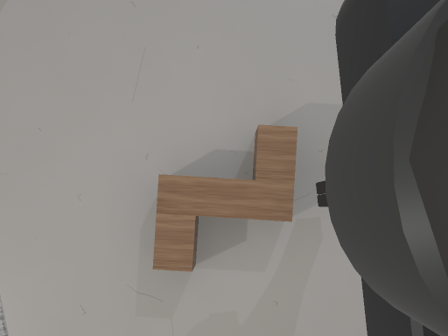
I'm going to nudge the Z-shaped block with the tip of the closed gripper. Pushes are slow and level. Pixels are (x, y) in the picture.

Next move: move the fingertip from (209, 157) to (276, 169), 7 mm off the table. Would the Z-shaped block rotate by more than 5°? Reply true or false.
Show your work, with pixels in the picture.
In the picture, it goes mostly right.
The center of mass is at (225, 198).
The push's line passes above the center of mass.
Pushing right, above the center of mass, turns it clockwise.
Answer: true
